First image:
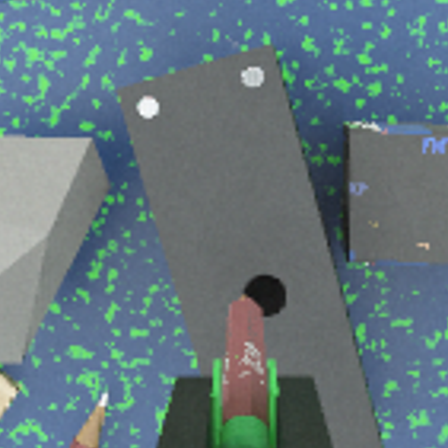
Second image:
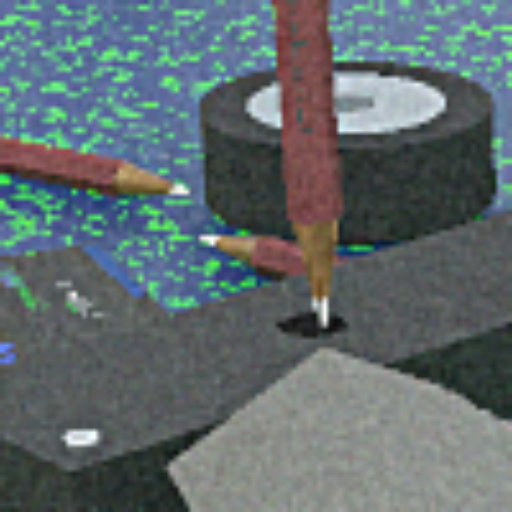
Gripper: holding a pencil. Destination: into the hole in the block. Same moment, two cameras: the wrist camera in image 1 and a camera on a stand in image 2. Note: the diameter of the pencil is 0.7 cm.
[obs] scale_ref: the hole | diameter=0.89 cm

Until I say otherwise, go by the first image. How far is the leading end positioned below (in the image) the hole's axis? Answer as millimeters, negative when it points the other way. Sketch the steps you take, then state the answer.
Leading end at [244, 296], hole at [264, 296]
Gap along the axis ≈ 1.3 mm
Pushed straight in, it lands at [244, 295]
Its miss has a component of 1.1 px toward the top of the picture
Scale that way ≈ 4.7 px/mm
Offset = 1.1 / 4.7 = 0.2 mm
Answer: -0.2

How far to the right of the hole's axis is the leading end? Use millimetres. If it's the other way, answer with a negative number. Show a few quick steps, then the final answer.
Leading end at [244, 296], hole at [264, 296]
Gap along the axis ≈ 1.3 mm
Pushed straight in, it lands at [244, 295]
Its miss has a component of 19.8 px to the left
Scale that way ≈ 4.79 px/mm
Offset = 19.8 / 4.79 = 4.1 mm
Answer: -4.1
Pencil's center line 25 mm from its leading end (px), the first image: [244, 328]
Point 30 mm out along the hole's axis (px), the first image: [260, 334]
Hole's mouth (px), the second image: [313, 323]
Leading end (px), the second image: [323, 324]
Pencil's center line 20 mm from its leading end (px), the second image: [313, 177]
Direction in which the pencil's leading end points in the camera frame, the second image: [-0.01, 0.92, 0.39]
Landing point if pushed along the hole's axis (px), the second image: [323, 334]
